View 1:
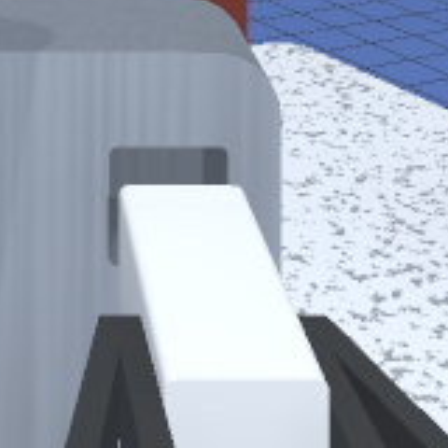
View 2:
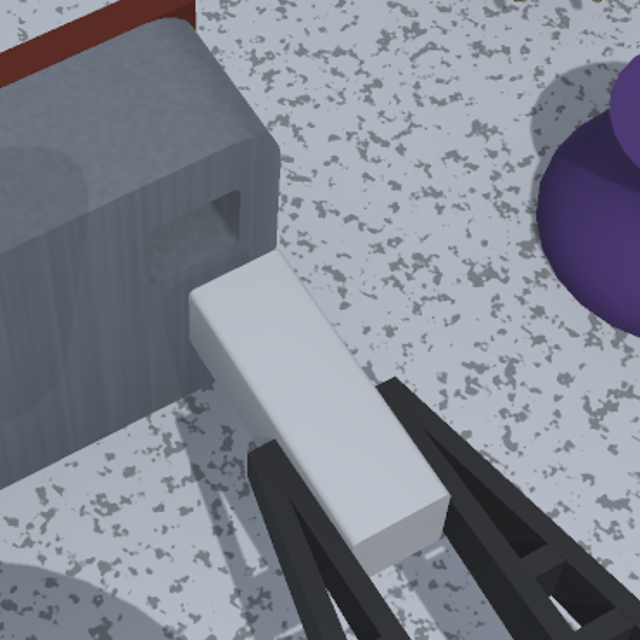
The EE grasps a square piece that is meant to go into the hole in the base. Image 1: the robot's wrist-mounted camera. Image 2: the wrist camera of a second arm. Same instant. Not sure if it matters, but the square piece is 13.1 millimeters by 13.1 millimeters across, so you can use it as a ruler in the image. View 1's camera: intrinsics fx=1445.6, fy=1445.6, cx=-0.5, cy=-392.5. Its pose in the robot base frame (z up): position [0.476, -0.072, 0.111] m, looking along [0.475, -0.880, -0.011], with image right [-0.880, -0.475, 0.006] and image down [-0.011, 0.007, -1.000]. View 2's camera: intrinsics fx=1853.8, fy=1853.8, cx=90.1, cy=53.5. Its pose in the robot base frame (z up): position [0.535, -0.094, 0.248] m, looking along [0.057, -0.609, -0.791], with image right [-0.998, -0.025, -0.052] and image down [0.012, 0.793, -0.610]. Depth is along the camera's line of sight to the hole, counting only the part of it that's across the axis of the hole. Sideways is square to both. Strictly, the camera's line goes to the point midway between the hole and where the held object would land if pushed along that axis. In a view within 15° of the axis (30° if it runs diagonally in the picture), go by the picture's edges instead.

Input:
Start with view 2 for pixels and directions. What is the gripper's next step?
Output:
It's lined up and straight, so slide it straight in.
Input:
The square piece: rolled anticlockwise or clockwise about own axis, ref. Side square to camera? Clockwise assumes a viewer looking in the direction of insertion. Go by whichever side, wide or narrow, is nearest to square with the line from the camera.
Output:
clockwise
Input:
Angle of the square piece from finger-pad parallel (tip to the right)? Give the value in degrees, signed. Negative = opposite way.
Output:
0
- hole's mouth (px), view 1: (168, 206)
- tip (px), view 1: (181, 247)
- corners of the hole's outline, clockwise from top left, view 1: (108, 146), (228, 146), (228, 266), (107, 266)
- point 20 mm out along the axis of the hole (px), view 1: (195, 293)
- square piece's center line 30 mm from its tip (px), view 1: (230, 410)
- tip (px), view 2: (234, 296)
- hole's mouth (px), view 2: (195, 237)
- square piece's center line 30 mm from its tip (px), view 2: (363, 490)
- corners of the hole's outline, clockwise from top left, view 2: (148, 231), (240, 187), (239, 242), (151, 285)
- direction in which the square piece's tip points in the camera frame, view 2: [-0.46, -0.69, 0.56]
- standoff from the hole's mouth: 10 mm
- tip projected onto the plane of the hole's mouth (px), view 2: (195, 237)
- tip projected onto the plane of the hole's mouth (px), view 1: (168, 207)
